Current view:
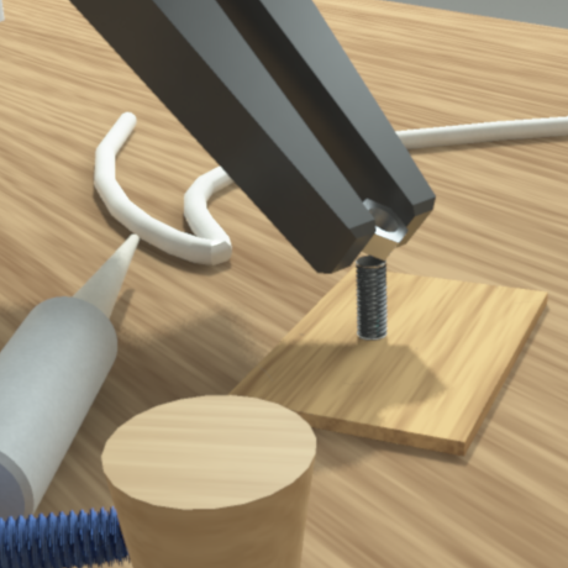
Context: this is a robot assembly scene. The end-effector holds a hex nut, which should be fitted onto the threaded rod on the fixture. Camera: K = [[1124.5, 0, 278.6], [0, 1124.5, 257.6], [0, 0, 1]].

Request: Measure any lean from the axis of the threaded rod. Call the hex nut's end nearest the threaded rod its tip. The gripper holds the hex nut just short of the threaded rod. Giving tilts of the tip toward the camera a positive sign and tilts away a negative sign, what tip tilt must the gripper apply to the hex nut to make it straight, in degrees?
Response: +16°
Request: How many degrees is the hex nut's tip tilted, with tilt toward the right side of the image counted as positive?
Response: -31°
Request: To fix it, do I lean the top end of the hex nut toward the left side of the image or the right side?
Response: Left side
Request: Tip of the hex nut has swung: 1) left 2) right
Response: 1
